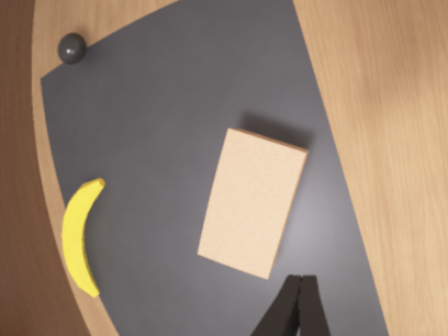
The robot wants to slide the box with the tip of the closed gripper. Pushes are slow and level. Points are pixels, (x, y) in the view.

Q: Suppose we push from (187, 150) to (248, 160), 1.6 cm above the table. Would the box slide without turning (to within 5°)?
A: No
